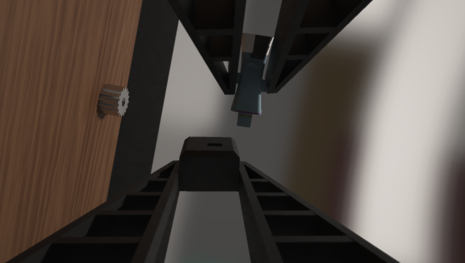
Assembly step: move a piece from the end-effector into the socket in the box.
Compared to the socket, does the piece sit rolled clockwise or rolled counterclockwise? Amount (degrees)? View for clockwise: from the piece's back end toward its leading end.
Can't tell exactly from this view: probably between 16° clockwise and 20° counterclockwise. A closer look or another angle would help.

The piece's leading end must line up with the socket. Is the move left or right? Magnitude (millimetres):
Left, 11.3 mm

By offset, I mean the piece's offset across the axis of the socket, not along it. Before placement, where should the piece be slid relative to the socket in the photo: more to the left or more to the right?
It should be slid more to the left.

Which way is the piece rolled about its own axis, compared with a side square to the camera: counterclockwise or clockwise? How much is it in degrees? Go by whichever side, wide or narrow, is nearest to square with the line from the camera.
Can't tell exactly from this view: somewhere between 26° clockwise and 9° counterclockwise. I'd look again from closer, or from another side.

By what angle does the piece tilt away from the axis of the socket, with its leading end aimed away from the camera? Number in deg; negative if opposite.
0

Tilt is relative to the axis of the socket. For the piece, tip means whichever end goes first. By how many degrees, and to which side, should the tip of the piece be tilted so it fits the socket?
6° to the right

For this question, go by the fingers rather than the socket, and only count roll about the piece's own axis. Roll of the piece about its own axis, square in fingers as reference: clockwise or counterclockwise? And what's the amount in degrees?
Hard to tell from this view: probably between 22° clockwise and 13° counterclockwise. A closer look or another angle would help.

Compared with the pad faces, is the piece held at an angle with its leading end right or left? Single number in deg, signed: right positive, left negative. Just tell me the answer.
-9
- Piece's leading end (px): (243, 125)
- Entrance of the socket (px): (214, 144)
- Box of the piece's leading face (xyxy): [236, 124, 250, 127]
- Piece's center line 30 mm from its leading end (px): (254, 49)
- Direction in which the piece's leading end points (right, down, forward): [-0.14, 0.96, 0.24]
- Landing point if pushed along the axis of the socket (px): (242, 145)
